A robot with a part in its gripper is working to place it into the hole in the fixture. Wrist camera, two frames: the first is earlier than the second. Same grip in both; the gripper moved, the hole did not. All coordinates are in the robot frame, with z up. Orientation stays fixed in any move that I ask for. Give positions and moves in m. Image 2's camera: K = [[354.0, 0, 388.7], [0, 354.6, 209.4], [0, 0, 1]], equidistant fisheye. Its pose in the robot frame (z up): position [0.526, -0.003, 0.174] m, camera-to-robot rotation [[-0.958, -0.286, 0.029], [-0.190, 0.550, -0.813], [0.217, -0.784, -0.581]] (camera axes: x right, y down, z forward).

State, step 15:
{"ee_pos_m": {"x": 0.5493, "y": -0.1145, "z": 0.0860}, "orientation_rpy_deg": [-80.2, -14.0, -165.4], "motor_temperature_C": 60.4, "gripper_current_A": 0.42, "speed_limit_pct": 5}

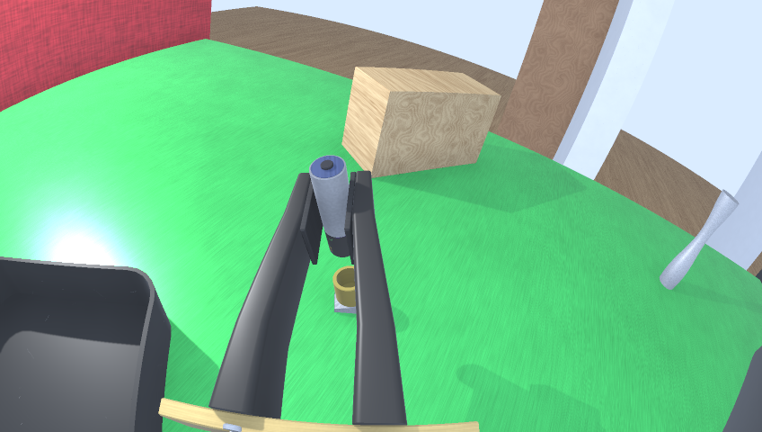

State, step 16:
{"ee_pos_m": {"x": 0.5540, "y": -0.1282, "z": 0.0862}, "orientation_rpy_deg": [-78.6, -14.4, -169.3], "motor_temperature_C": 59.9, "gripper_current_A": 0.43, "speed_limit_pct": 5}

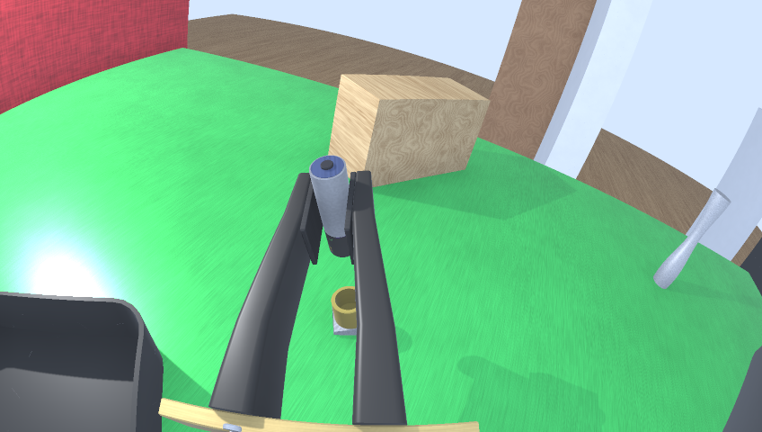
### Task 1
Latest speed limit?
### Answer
5%
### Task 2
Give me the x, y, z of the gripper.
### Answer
{"x": 0.5540, "y": -0.1282, "z": 0.0862}
